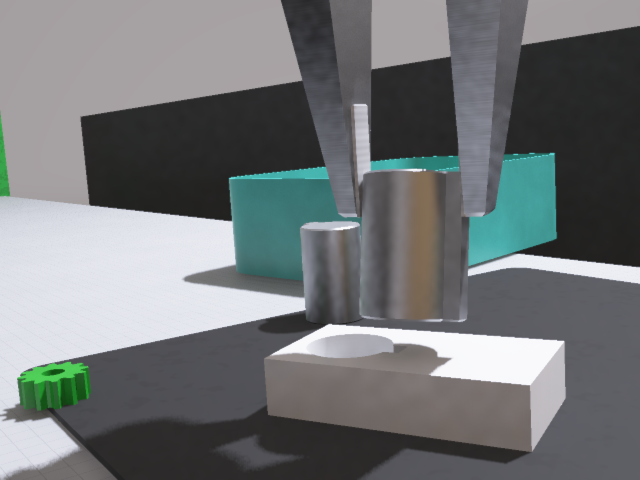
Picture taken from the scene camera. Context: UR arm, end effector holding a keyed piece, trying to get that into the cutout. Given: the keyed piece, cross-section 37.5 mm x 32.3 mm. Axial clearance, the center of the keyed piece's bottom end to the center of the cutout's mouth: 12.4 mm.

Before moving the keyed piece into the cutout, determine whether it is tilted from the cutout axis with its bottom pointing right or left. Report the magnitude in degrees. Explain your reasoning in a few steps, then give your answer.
Bottom at (404, 317)
50 mm back along its center line: (408, 176)
If it were straight, that would be at (397, 176)
The difference has a component of 11.5 px right
At about 2.88 px/mm, that's 11.5 / 2.88 = 4.0 mm
Its upper end leans asin(4.0 / 50) = 5° that way, so its bottom points left
So: 5° left
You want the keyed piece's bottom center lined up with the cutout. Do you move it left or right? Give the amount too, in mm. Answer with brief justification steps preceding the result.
Bottom at (404, 317), cutout at (349, 345)
Gap along the axis ≈ 12.4 mm
Pushed straight in, it lands at (406, 352)
Its miss has a component of 56.4 px right
Scale that way ≈ 2.75 px/mm
Offset = 56.4 / 2.75 = 20.5 mm
So: 20.5 mm left
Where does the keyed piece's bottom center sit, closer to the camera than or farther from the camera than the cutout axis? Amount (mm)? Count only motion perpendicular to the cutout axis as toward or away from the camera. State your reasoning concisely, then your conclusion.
Bottom at (404, 317), cutout at (349, 345)
Gap along the axis ≈ 12.4 mm
Pushed straight in, it lands at (406, 352)
Its miss has a component of 9.4 px closer to the camera
Scale that way ≈ 0.76 px/mm
Offset = 9.4 / 0.76 = 12.4 mm
So: 12.4 mm closer
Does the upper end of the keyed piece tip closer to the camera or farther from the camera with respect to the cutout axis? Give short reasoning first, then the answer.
If it were straight, the keyed piece would be seen about 76° from end-on
It's seen about 86° from end-on
Its upper end leans 86 - 76 = 10° farther from the camera, so its bottom points closer to the camera
So: Farther
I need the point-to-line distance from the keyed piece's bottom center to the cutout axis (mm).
23.9
